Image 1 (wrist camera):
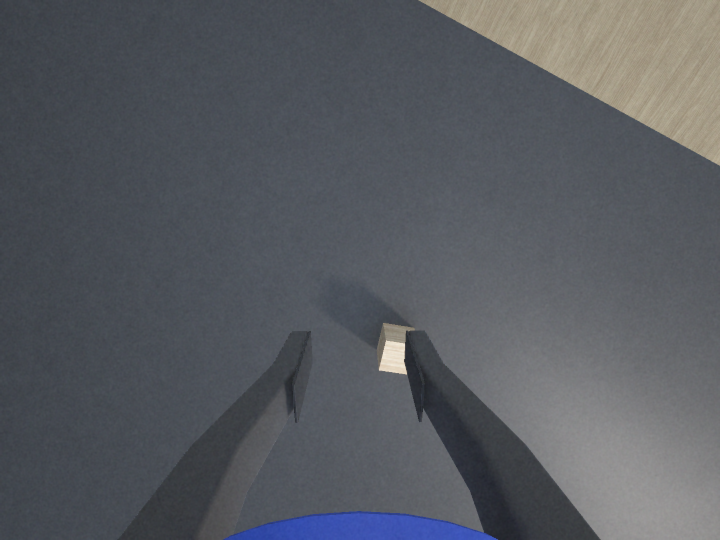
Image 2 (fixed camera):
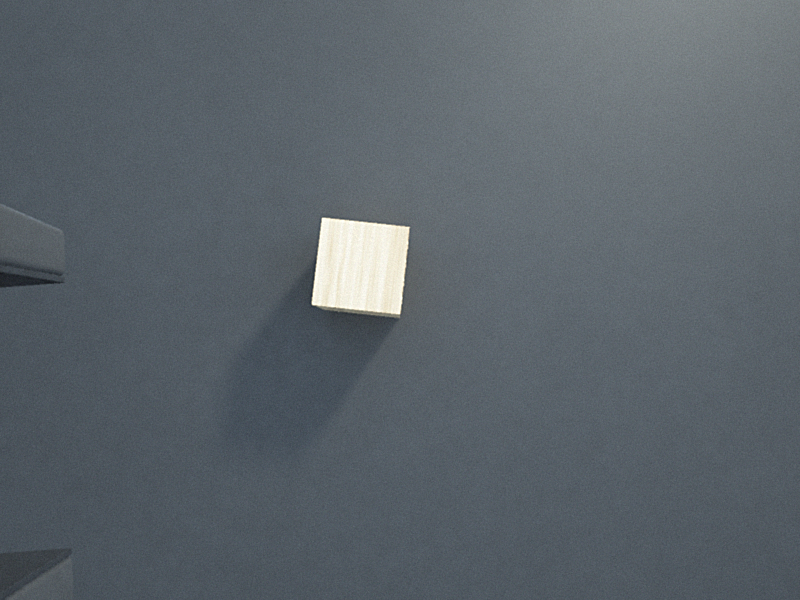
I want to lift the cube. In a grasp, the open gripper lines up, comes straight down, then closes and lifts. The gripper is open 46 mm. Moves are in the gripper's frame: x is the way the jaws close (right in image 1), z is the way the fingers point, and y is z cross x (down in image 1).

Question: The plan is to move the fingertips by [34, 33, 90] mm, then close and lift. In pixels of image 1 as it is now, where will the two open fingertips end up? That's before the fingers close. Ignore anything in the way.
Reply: [371, 319] and [426, 318]

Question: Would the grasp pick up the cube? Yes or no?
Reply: No

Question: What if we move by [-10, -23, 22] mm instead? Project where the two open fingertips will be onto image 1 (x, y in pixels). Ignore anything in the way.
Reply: [297, 286] and [382, 285]

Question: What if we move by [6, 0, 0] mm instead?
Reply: [323, 346] and [416, 346]
